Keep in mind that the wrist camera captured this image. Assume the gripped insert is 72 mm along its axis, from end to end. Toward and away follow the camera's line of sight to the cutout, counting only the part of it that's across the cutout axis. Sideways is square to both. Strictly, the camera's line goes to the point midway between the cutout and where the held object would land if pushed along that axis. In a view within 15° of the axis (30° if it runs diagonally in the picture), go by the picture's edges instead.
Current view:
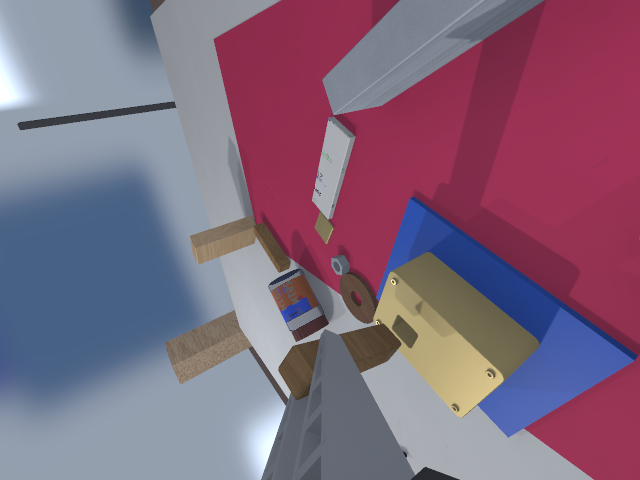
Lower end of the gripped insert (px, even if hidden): (385, 342)
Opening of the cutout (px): (404, 331)
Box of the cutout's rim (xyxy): [391, 313, 418, 349]
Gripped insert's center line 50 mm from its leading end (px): (329, 360)
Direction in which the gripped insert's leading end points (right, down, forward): [0.66, 0.07, 0.75]
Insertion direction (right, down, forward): [0.82, -0.34, 0.46]
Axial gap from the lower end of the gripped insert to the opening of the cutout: 0.0151 m
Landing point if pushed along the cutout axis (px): (403, 329)
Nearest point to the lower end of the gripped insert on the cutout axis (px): (385, 344)
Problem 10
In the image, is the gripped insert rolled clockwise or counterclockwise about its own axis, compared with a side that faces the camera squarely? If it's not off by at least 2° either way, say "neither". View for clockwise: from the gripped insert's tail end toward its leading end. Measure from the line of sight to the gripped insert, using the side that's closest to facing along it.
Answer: Counterclockwise
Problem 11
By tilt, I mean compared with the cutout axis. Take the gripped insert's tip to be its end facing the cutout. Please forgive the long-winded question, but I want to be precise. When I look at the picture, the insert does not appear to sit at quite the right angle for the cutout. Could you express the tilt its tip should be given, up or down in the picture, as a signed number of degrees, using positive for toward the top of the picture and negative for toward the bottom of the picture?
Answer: +7.5°
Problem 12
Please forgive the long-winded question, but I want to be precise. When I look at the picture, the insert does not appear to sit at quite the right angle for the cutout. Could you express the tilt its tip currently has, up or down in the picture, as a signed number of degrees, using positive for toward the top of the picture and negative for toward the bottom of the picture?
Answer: -7.5°
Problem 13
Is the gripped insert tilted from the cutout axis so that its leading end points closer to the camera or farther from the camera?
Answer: Farther
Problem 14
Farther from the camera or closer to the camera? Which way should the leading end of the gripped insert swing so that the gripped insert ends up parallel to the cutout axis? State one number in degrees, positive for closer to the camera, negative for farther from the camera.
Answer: 29.5
